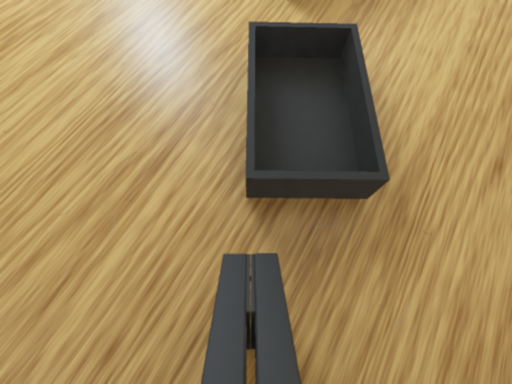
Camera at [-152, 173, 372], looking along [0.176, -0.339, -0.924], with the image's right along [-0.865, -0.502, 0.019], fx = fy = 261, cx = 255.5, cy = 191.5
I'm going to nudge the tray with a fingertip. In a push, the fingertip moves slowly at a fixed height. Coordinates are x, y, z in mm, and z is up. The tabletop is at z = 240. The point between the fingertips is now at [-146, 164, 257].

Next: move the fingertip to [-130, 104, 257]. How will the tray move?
It slides along with almost no turn.

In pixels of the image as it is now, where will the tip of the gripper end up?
[282, 150]
